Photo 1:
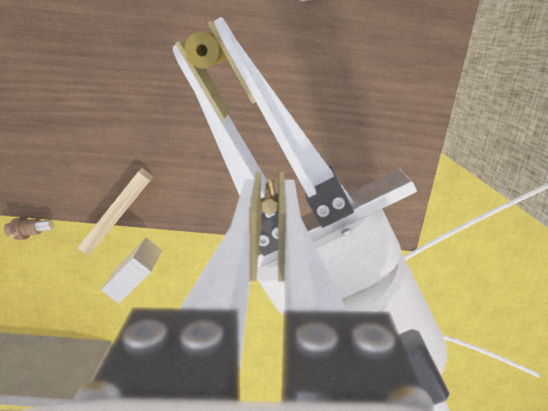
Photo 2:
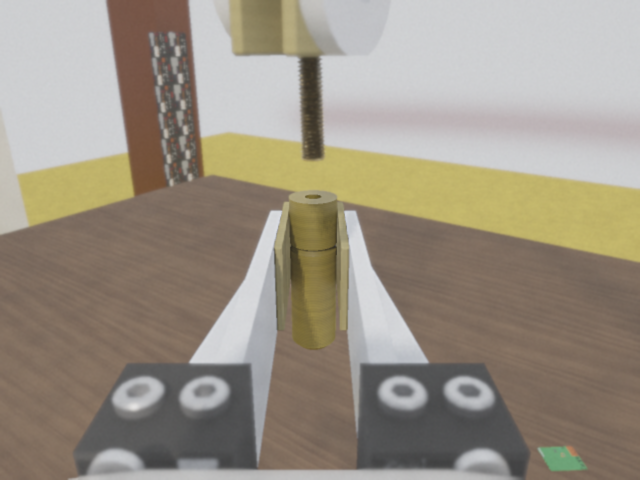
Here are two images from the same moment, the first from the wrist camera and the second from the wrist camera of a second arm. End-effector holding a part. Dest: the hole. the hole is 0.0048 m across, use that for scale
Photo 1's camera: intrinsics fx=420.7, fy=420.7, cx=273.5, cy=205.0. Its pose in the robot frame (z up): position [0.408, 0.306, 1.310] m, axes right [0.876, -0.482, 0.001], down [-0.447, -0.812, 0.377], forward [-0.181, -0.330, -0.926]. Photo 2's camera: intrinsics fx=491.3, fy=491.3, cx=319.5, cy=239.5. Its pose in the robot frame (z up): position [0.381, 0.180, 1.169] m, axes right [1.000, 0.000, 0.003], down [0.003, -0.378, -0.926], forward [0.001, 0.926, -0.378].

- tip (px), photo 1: (270, 183)
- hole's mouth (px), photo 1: (201, 50)
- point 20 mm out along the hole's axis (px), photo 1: (192, 51)
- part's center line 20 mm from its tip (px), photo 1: (269, 205)
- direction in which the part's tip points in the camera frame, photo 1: [0.01, -0.42, 0.91]
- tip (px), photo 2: (313, 158)
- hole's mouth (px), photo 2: (313, 196)
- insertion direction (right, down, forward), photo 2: [0.00, 0.93, 0.37]
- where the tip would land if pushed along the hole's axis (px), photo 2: (313, 287)
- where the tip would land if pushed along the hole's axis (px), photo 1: (271, 167)

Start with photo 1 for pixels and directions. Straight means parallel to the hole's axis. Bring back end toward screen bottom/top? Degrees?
Toward screen top, 3°

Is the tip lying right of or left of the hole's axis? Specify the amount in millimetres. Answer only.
right, 28.1 mm

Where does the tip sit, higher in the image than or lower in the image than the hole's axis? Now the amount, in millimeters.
lower, 49.4 mm

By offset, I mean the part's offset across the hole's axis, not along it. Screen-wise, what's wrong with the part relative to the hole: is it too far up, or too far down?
It's too far down on the screen.

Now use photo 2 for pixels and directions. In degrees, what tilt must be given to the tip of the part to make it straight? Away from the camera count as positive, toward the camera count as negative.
-3°

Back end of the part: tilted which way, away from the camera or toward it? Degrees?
Toward the camera, 3°
